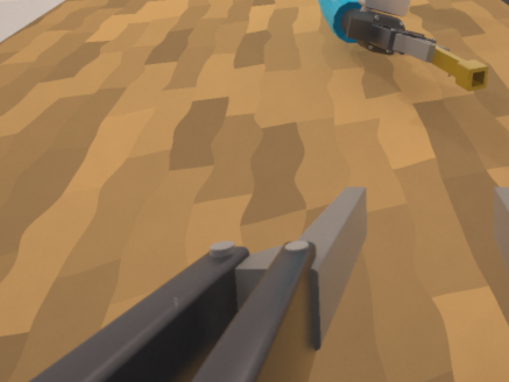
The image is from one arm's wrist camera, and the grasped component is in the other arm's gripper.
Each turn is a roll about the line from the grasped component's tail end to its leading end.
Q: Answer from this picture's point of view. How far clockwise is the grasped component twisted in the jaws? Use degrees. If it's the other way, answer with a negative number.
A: -17
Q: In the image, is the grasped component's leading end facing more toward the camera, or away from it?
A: toward
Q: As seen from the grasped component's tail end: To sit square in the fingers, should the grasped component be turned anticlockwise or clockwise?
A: anticlockwise
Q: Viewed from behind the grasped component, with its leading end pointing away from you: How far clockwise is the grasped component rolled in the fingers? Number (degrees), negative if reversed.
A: 17
